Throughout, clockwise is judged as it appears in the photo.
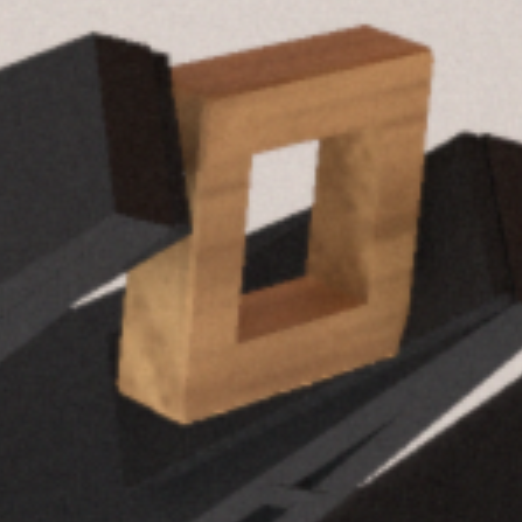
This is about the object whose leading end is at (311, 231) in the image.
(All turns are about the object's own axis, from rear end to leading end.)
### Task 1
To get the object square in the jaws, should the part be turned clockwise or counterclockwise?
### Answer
clockwise
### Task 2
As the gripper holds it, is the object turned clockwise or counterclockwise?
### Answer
counterclockwise
